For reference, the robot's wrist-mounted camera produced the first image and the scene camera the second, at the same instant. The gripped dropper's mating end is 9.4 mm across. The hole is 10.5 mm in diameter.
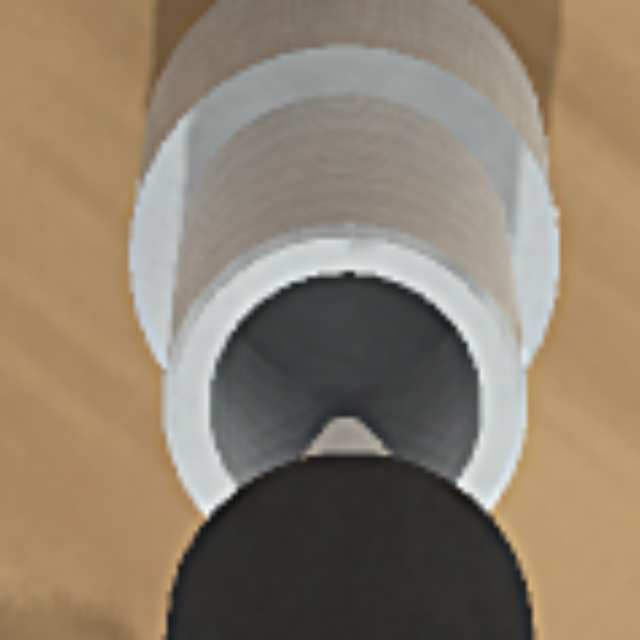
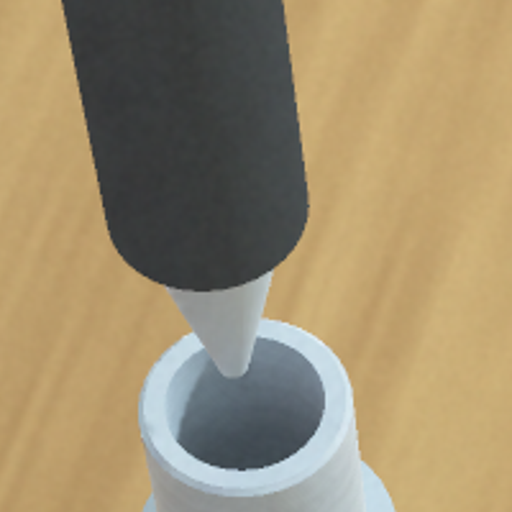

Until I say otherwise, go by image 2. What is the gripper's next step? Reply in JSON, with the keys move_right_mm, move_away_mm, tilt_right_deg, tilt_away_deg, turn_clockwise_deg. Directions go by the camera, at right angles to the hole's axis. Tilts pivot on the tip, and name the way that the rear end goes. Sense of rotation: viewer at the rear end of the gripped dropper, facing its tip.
{"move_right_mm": 0.3, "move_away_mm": 0.1, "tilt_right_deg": 0, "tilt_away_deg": 0, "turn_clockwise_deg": 0}
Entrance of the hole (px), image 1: (345, 406)
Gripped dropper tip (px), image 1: (346, 441)
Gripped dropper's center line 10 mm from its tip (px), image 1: (348, 548)
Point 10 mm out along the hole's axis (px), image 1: (346, 508)
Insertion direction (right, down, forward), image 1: [0.00, -0.10, 0.99]
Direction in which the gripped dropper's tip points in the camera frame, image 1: [0.00, -0.10, 0.99]
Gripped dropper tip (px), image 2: (233, 366)
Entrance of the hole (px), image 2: (244, 402)
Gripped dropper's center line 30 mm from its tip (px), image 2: (185, 73)
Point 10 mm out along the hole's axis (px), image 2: (230, 315)
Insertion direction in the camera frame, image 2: [-0.01, 0.50, 0.87]
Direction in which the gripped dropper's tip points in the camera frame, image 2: [-0.01, 0.50, 0.87]
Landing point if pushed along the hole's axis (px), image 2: (239, 404)
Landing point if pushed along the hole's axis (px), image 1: (345, 397)
